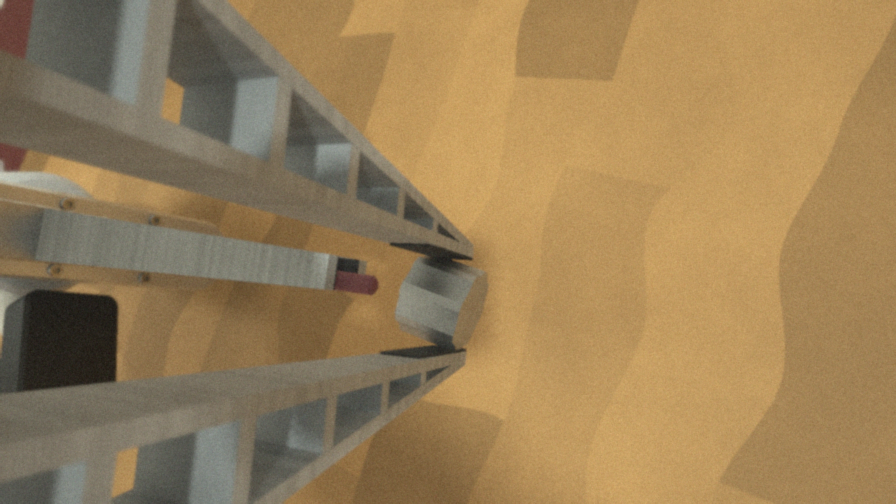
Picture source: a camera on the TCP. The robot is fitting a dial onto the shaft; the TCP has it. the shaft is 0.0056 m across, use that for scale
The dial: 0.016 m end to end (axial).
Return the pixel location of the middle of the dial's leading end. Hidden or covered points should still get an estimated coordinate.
(415, 290)

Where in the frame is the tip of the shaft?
(375, 285)

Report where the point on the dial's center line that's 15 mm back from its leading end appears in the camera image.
(466, 310)

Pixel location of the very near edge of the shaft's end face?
(371, 285)

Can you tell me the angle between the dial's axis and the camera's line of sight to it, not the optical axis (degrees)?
69°

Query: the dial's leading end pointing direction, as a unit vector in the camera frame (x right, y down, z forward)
[-0.89, -0.31, 0.33]

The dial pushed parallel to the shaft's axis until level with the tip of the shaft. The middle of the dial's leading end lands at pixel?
(367, 284)

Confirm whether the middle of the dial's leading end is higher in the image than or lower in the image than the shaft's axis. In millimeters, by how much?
Higher, 0.1 mm

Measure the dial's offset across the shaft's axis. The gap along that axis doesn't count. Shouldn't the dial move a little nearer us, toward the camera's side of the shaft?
No

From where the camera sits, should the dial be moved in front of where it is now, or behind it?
behind

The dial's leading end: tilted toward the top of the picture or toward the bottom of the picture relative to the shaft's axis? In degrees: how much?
Up, 12°

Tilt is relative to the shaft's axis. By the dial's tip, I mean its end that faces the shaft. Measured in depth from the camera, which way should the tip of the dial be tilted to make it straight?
Away from the camera

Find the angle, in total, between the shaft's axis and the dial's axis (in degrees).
12°
